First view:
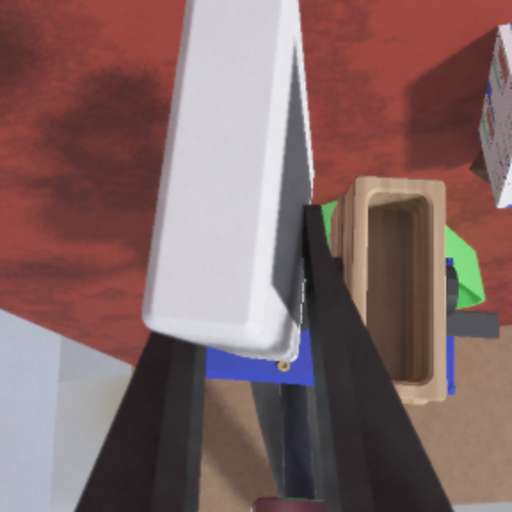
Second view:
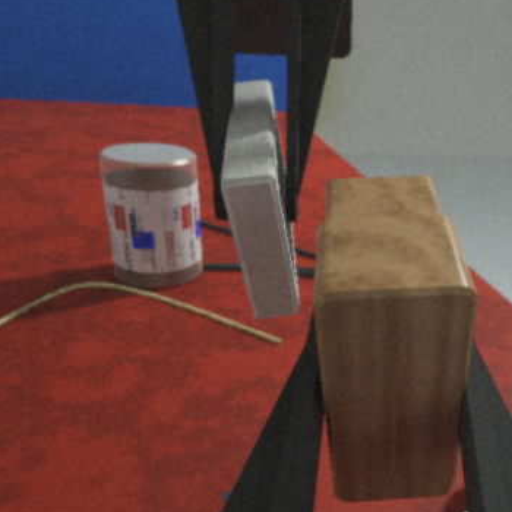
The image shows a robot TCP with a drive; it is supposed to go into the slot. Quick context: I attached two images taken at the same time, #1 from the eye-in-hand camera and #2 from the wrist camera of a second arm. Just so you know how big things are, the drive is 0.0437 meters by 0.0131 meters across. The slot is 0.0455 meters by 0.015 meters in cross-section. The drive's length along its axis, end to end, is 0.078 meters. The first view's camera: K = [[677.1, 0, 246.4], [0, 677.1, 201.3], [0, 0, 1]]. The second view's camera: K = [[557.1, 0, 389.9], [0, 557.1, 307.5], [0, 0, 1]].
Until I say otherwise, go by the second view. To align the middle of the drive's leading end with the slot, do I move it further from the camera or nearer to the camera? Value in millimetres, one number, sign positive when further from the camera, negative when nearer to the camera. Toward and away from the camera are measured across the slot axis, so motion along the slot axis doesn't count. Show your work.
The second view: tip at [263, 256], slot at [380, 278]
The first view: tip at [276, 259], slot at [398, 283]
Let g be the gap along the axis, d the offset away from the second view's camera, and s the offset to the right in the second view
s ≈ -29.3 mm
In the second view it looks 8.9 mm out along the axis: 0.58 g - 0.8 d - 0.15 s = 8.9
In the first view it looks -19.1 mm across the axis (down is positive): -0.86 d + 0.51 s = -19.1
Solving: g = 14.4 mm, d = 4.8 mm
=> -4.8

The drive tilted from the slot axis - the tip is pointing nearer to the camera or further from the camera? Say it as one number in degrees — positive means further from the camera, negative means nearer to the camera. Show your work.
Tip at [263, 256]
50 mm back along its center line: [262, 174]
If it were straight, that would be at [278, 173]
The difference has a component of 1.8 px further from the camera
At about 2.81 px/mm, that's 1.8 / 2.81 = 0.6 mm
Its rear end leans asin(0.6 / 50) = 1° that way, so its tip points nearer to the camera
=> -1

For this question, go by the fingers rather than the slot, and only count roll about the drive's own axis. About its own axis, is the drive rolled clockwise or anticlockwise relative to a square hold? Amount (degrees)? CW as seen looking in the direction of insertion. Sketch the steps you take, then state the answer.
Across its tip, its midline runs from [243, 259] to [283, 254]
Square in the fingers, that would run from [243, 257] to [283, 256]
So it's rolled about 7° clockwise
=> clockwise, 7°

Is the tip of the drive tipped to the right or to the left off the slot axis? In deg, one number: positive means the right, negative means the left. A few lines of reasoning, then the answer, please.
Tip at [263, 256]
50 mm back along its center line: [262, 174]
If it were straight, that would be at [278, 173]
The difference has a component of 15.9 px to the left
At about 3.09 px/mm, that's 15.9 / 3.09 = 5.1 mm
Its rear end leans asin(5.1 / 50) = 6° that way, so its tip points to the right
=> 6

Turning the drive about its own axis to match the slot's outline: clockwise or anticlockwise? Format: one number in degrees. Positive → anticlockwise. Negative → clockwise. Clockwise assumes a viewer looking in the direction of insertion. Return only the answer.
2
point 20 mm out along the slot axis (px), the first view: [417, 270]
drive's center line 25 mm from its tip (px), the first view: [266, 235]
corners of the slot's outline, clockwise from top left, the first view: [369, 190], [429, 193], [430, 383], [365, 378]
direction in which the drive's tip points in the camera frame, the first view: [0.12, 0.26, 0.96]
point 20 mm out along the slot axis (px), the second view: [375, 235]
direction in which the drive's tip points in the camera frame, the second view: [0.18, 0.61, -0.77]
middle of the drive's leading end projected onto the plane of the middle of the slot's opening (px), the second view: [257, 289]
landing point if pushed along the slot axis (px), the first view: [275, 269]
